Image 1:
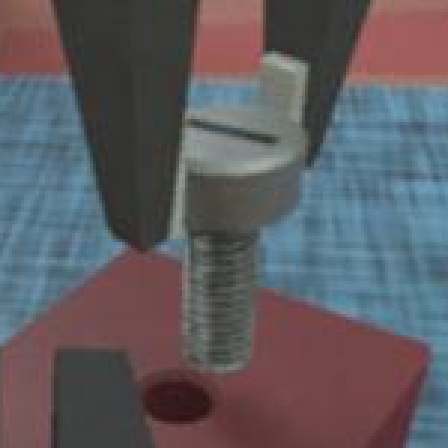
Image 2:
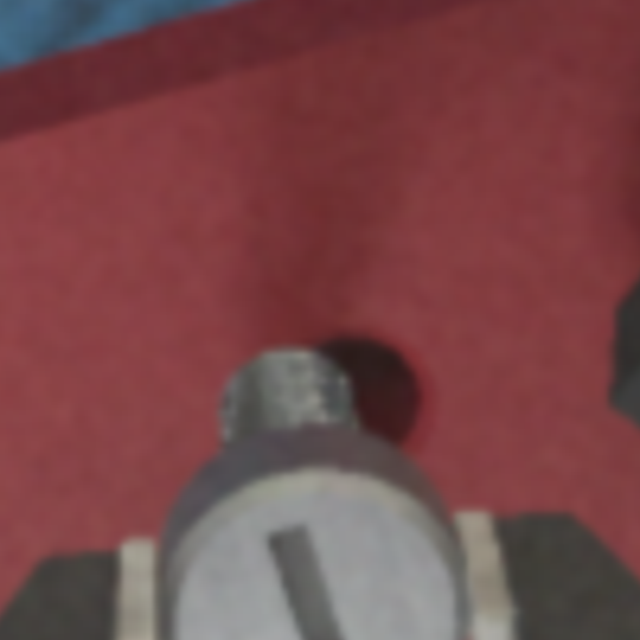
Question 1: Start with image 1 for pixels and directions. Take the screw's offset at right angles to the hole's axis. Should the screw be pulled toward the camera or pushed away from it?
pulled
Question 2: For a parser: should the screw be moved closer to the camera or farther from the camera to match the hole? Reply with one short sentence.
It should be moved closer to the camera.
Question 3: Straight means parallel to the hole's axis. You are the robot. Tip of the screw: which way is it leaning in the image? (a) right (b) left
a
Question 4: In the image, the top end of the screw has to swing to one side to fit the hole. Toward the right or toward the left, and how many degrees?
Toward the right, 2°
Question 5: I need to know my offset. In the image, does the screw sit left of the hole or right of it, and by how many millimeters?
Right of it, 5 mm
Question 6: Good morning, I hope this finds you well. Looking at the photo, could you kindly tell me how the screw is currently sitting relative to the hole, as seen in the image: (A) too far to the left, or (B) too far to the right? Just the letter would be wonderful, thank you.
B
